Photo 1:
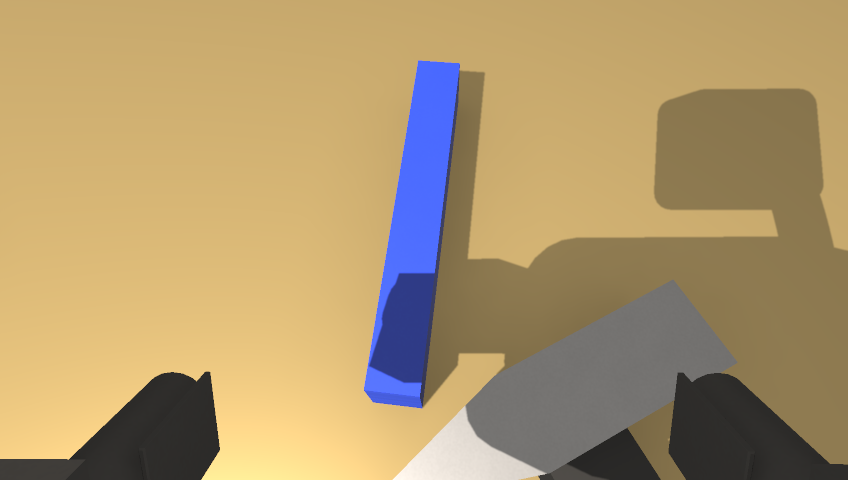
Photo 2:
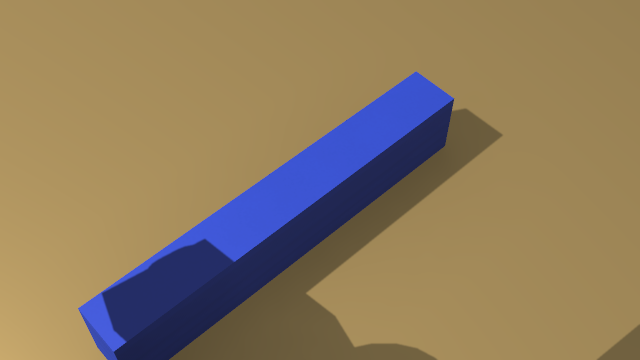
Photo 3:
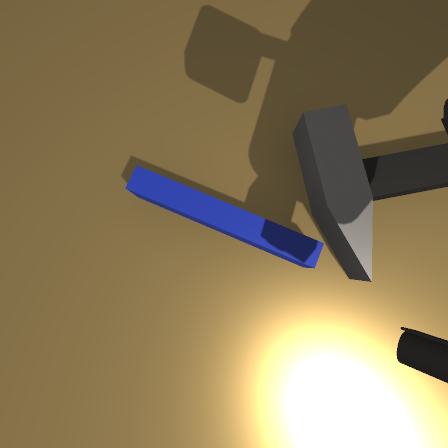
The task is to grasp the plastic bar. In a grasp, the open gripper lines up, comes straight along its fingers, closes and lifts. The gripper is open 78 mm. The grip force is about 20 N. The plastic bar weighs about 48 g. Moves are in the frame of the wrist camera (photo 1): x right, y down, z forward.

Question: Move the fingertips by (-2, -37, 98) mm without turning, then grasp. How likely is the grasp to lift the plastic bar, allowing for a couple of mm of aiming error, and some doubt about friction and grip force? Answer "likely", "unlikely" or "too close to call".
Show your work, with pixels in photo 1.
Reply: Open fingertips: (317, 218) and (535, 216)
Their height above the table: 18 mm
Way in: clear.
The fingers overlap it by 14 mm from their tips.
Width at the pads: 18 mm
Once gripped, the pads press on it head-on.
Weight: about 48 g
Center of mass: (420, 218)
The pads can hold that.
Answer: likely
